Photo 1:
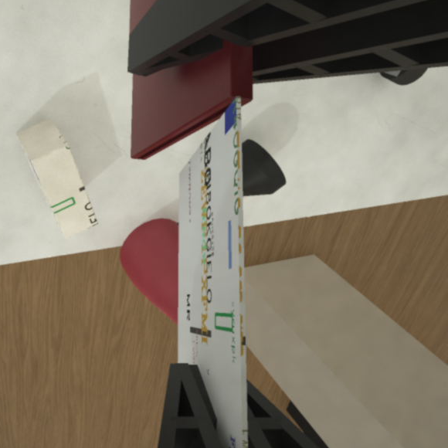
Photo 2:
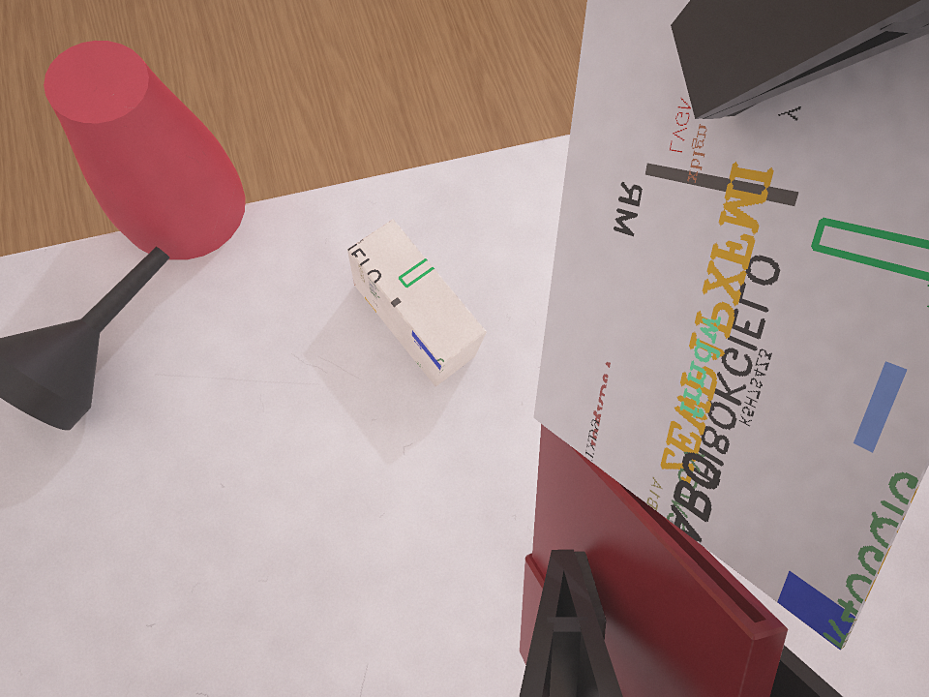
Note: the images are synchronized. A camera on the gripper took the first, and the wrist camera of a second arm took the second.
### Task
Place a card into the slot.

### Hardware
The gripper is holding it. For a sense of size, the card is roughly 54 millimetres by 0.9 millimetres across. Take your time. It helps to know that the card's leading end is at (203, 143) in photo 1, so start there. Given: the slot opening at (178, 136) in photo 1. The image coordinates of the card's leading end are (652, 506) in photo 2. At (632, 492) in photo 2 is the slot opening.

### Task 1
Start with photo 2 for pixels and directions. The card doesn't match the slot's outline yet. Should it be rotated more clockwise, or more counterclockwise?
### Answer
It should be rotated more clockwise.
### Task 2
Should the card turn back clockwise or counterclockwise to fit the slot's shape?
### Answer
clockwise
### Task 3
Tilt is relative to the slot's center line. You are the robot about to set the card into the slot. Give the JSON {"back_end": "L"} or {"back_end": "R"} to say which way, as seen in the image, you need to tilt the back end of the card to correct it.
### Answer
{"back_end": "L"}
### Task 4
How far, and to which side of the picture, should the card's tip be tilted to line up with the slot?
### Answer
4° to the right
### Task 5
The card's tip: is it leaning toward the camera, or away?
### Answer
away
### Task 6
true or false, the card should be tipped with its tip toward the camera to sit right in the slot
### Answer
true
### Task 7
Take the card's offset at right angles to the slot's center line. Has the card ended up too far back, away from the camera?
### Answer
No
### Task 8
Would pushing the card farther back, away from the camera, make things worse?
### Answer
No
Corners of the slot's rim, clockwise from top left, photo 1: (138, 157), (231, 102), (239, 103), (143, 158)
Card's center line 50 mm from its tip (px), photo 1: (203, 354)
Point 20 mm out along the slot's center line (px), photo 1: (177, 211)
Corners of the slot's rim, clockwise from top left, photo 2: (554, 417), (562, 416), (762, 615), (750, 618)
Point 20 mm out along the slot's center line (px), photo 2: (648, 377)
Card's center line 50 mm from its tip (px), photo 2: (740, 139)
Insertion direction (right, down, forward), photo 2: [-0.01, 0.93, 0.36]
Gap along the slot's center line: 3.6 mm
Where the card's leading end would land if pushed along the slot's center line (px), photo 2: (649, 527)
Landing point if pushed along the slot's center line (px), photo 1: (203, 128)
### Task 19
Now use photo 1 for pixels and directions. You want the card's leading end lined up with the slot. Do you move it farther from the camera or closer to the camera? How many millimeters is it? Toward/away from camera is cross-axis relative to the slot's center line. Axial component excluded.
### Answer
Farther, 6.3 mm
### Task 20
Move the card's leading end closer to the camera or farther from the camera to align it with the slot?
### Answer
Farther
